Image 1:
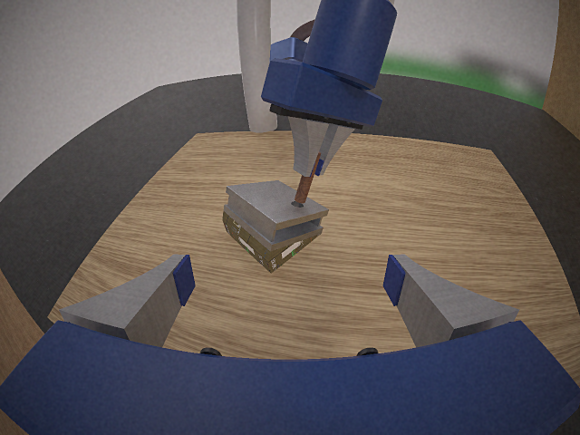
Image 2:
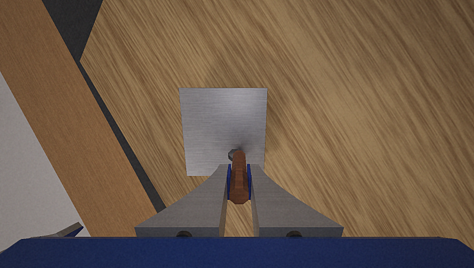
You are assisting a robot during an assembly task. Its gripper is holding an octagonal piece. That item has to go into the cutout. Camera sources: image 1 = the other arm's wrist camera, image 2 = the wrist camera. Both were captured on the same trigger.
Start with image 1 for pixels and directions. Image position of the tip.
[299, 200]

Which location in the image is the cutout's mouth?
[297, 204]

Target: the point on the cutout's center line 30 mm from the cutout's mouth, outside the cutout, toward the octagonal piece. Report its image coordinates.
[304, 175]

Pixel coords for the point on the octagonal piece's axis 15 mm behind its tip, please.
[304, 186]

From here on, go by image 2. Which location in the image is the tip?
[239, 155]

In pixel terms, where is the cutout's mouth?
[235, 155]

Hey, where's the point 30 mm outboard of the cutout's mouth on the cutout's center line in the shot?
[234, 172]

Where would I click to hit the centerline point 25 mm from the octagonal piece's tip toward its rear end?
[239, 171]

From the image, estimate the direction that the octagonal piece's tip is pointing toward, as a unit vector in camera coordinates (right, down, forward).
[0.00, -0.31, 0.95]

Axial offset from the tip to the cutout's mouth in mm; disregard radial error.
3.0 mm

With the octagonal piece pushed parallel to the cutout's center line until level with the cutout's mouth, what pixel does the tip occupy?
[239, 154]

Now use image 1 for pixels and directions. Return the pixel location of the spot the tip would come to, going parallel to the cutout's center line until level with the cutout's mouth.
[299, 203]

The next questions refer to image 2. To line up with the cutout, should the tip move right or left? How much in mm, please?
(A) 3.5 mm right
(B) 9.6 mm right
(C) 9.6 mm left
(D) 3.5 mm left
D

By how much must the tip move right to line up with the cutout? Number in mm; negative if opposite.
-3.5

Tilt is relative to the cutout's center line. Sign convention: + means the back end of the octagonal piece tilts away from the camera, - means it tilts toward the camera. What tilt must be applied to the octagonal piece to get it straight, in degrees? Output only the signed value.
-3
